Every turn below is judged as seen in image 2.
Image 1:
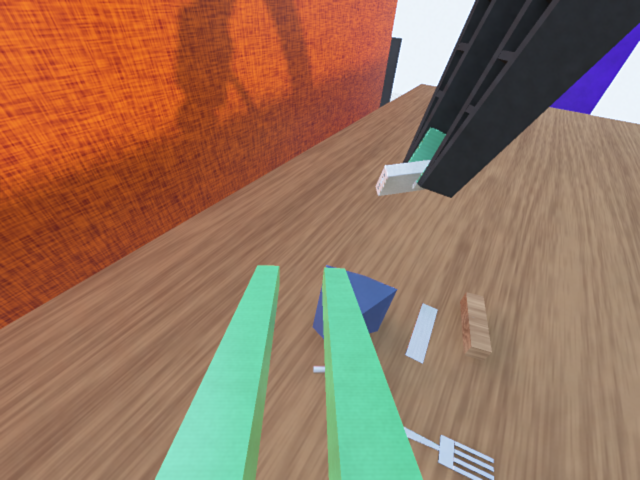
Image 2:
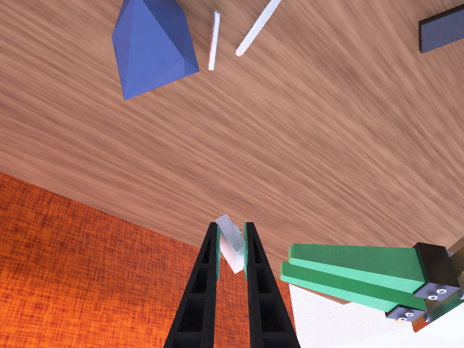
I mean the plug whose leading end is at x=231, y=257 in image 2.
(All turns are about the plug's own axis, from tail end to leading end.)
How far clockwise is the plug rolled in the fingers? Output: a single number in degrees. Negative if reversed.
-30.6
